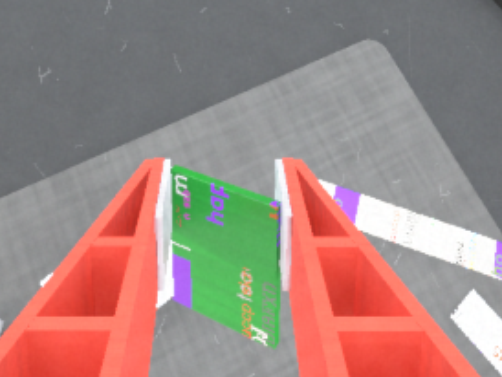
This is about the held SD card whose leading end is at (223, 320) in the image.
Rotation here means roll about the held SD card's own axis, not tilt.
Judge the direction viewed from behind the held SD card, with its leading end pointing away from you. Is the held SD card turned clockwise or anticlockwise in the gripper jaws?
clockwise
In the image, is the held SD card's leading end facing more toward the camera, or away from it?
away
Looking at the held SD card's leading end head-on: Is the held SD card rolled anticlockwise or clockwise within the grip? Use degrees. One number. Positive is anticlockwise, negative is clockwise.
31
